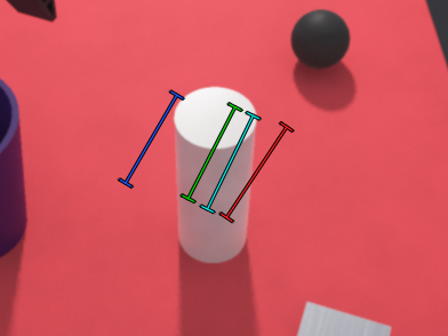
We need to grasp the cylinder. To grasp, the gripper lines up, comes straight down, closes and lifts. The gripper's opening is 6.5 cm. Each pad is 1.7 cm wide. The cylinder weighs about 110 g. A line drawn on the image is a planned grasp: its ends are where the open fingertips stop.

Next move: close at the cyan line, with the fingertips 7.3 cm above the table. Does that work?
Yes.
